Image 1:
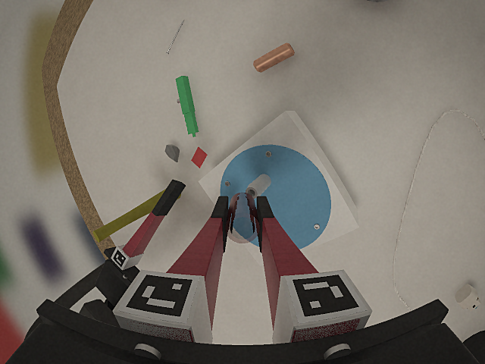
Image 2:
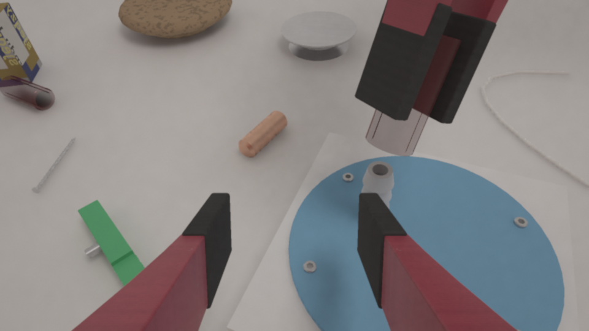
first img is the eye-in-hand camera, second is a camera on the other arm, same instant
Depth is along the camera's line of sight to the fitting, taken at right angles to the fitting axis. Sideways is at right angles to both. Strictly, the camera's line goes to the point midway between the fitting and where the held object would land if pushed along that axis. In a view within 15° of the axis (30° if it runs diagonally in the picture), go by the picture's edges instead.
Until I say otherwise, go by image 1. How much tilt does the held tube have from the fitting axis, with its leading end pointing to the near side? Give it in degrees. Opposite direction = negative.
-24

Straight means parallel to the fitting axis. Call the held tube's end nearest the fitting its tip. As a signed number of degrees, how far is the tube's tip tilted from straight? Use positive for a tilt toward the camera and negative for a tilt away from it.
-24°

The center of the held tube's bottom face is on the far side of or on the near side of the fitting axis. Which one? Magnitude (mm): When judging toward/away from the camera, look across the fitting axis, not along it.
far side, 2.1 mm

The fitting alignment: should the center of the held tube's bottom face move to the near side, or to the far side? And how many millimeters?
near side, 2.1 mm
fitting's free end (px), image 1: (251, 193)
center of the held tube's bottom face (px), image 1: (242, 204)
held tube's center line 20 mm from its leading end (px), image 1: (242, 214)
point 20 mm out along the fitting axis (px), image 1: (239, 204)
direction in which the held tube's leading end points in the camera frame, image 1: [0.00, -0.21, 0.98]
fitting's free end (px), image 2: (380, 169)
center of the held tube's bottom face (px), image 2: (388, 145)
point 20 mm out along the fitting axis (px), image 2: (386, 130)
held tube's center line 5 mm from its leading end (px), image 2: (393, 132)
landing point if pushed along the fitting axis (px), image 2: (383, 174)
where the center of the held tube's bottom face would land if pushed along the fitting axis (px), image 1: (250, 196)

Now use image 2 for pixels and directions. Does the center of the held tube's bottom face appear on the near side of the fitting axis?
yes

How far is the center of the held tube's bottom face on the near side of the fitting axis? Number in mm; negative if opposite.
2.0
